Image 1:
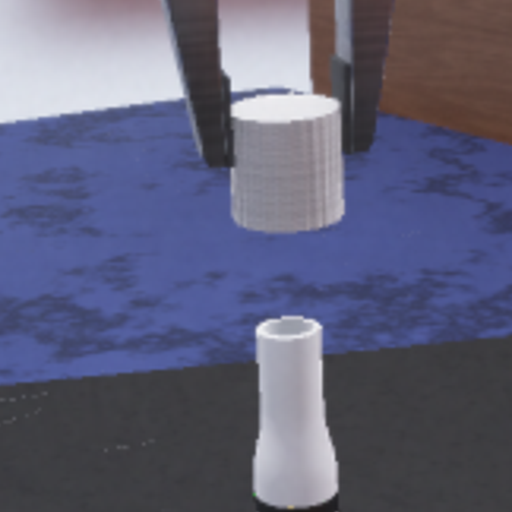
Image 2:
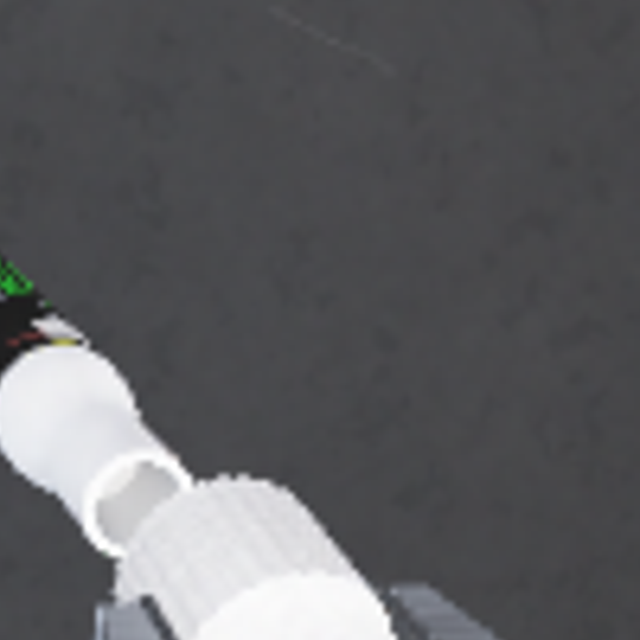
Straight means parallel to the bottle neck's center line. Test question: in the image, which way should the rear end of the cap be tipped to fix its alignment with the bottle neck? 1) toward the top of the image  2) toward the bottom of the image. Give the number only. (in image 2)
1
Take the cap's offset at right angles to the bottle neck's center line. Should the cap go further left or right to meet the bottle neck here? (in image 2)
left
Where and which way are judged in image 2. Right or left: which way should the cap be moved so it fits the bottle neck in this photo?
left
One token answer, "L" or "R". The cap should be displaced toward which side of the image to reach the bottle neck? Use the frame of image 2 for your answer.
L
